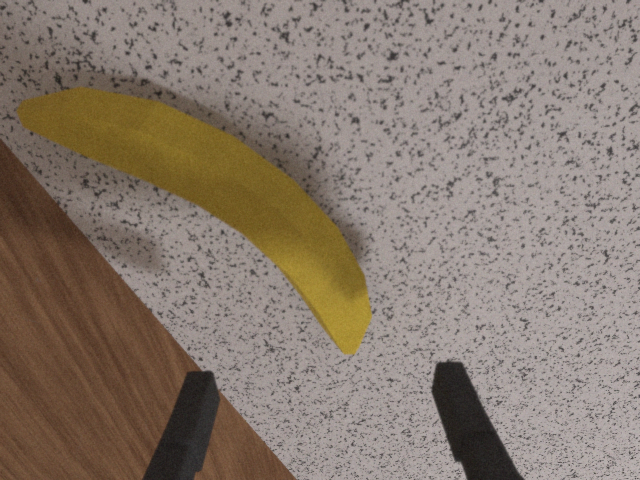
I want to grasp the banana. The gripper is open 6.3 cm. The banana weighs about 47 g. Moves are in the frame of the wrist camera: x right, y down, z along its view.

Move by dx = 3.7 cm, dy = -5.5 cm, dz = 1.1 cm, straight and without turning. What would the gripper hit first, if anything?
The banana

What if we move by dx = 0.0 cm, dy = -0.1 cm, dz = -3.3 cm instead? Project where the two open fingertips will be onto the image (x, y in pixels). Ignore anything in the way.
(170, 446) and (484, 435)

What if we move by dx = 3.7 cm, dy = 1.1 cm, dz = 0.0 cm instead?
(343, 421) and (559, 413)
